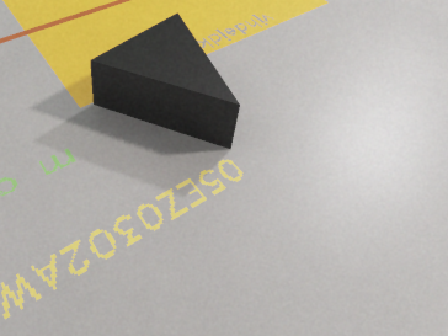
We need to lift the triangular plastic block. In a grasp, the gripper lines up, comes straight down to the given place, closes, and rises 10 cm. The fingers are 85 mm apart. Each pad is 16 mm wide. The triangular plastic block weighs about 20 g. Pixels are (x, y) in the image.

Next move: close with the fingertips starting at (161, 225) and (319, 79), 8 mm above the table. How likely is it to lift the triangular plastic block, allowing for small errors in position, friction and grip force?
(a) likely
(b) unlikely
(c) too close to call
c
